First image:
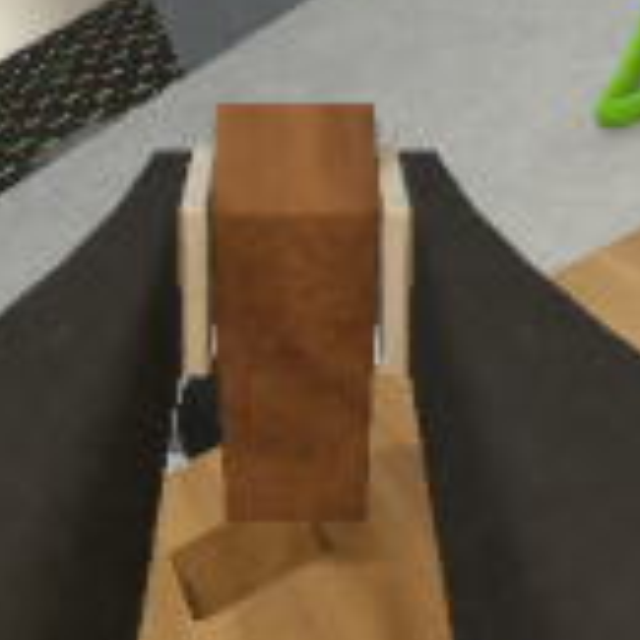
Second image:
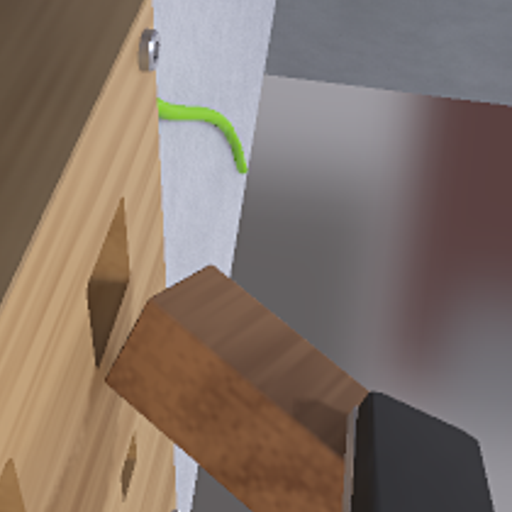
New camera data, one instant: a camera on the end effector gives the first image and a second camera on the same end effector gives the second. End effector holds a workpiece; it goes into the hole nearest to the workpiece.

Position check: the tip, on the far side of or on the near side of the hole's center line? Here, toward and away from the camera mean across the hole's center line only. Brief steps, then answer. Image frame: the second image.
The second image: tip at (158, 320), hole at (110, 282)
The first image: tip at (295, 465), hole at (247, 551)
Let g be the gap along the axis, d the offset away from the second image's camera, and s the offset downward in the second image
s ≈ 3.8 mm
In the second image it looks 6.7 mm out along the axis: 0.97 g + 0.23 d = 6.7
In the first image it looks 8.2 mm across the axis (right is positive): 0.77 d + 0.64 s = 8.2
Solving: g = 5.1 mm, d = 7.5 mm
=> far side

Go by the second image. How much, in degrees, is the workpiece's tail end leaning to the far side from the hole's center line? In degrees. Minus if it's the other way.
-9

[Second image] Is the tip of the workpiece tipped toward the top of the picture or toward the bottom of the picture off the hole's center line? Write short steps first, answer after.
Tip at (158, 320)
20 mm back along its center line: (280, 423)
If it were straight, that would be at (316, 340)
The difference has a component of 85.1 px toward the bottom of the picture
At about 8.35 px/mm, that's 85.1 / 8.35 = 10.2 mm
Its tail end leans asin(10.2 / 20) = 31° that way, so its tip points toward the top of the picture
=> up

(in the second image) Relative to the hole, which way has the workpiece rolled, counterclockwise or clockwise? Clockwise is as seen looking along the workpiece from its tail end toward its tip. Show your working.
Across its tip, its midline runs from (136, 360) to (182, 278)
Matched to the hole, that would run from (149, 350) to (169, 288)
So it's rolled about 21° clockwise
=> clockwise
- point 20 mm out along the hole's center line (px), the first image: (171, 387)
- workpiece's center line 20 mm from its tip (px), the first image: (295, 336)
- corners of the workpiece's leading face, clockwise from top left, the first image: (229, 410), (361, 410), (366, 524), (224, 524)
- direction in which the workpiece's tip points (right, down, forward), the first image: [0.00, 0.80, 0.61]
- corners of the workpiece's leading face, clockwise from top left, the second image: (148, 297), (213, 261), (168, 340), (101, 383)
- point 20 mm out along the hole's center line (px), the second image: (277, 303)
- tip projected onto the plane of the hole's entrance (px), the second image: (118, 315)
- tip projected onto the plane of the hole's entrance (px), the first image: (313, 506)
